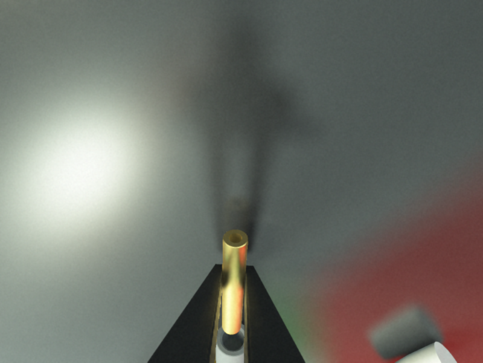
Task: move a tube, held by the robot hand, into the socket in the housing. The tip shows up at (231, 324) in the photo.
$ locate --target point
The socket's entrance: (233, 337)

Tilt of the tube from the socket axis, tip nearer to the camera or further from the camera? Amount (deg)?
0°
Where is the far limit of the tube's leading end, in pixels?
(232, 315)
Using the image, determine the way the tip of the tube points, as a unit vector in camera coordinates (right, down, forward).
[-0.04, 0.81, 0.58]
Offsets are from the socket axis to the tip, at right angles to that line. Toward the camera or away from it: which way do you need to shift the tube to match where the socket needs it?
Toward
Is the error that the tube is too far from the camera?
Yes
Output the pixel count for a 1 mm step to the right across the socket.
1.7
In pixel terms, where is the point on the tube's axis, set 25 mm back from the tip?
(232, 299)
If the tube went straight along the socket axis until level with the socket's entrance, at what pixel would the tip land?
(231, 336)
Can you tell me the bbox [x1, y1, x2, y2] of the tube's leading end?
[222, 315, 241, 334]
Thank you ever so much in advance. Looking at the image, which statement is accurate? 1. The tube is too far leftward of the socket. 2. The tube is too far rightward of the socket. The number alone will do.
1
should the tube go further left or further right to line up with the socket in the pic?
further right
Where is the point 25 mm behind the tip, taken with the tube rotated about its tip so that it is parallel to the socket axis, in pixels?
(232, 299)
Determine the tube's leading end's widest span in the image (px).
19 px
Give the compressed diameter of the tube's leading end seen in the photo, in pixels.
19 px
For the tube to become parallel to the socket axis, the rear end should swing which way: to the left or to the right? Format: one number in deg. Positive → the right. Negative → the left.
0
